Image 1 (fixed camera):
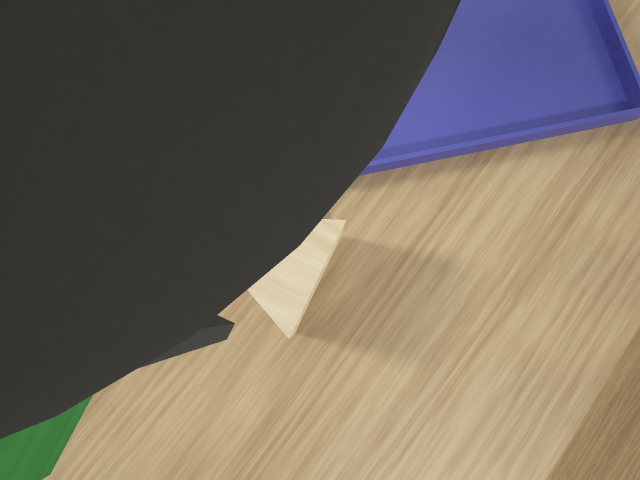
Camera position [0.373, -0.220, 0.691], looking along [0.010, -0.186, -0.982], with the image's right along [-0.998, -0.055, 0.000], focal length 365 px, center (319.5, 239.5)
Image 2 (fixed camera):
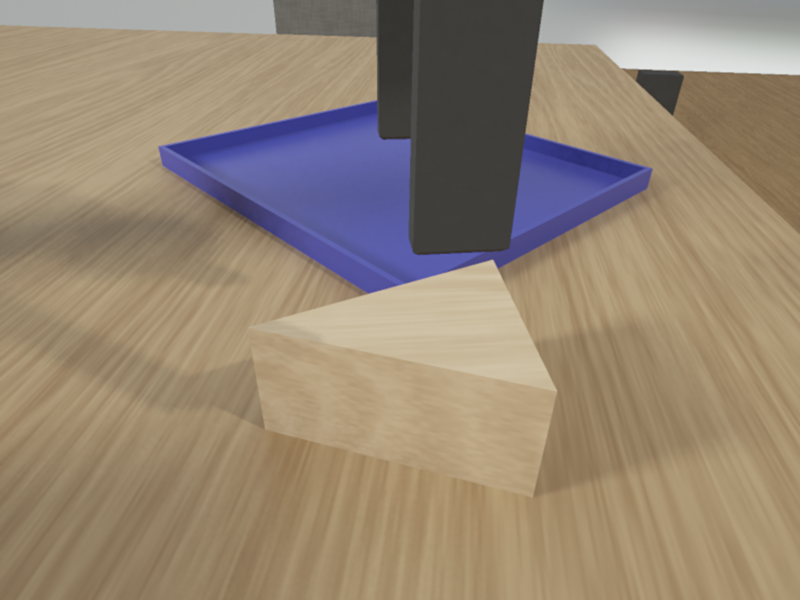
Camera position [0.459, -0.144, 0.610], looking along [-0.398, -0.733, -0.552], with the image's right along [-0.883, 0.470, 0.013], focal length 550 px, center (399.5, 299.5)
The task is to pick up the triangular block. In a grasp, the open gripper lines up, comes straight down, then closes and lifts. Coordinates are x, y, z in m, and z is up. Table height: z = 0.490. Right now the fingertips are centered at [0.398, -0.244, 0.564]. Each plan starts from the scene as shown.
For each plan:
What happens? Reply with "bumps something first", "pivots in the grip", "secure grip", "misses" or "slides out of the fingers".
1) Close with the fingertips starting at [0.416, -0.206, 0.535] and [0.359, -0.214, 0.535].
misses
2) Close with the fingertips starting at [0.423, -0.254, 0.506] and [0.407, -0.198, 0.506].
bumps something first
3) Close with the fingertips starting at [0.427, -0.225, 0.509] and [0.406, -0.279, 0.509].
secure grip
